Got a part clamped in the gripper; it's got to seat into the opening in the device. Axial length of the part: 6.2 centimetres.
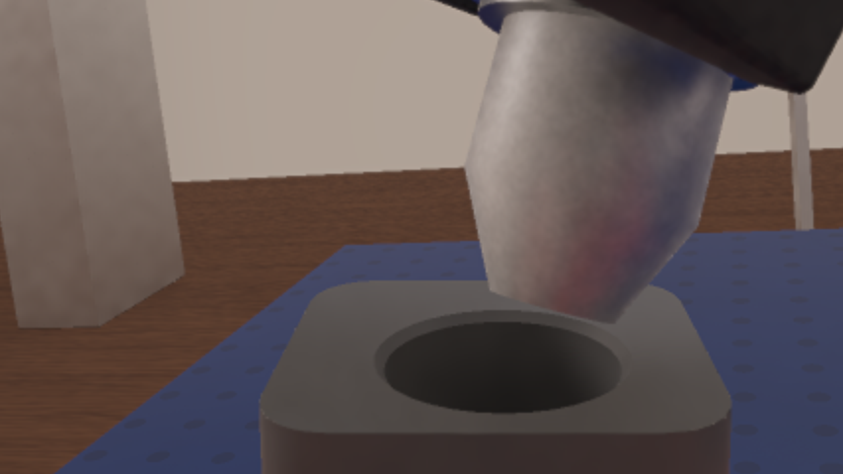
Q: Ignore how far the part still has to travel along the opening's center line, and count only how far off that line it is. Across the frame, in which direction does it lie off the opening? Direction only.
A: right

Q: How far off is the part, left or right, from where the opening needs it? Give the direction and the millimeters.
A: 4.7 mm right

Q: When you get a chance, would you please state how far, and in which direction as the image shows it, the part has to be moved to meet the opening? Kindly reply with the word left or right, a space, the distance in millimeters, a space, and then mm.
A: left 4.7 mm

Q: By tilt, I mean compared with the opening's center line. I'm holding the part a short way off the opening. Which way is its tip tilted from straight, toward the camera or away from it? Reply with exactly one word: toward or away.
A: toward

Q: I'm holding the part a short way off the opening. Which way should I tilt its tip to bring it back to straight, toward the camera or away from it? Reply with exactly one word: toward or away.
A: away

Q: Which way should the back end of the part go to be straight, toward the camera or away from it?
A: Toward the camera, by 17°.

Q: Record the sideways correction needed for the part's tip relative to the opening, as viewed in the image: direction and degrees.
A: Right, 14°

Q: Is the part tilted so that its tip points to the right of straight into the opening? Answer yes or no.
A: no

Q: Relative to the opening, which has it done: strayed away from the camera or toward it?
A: toward
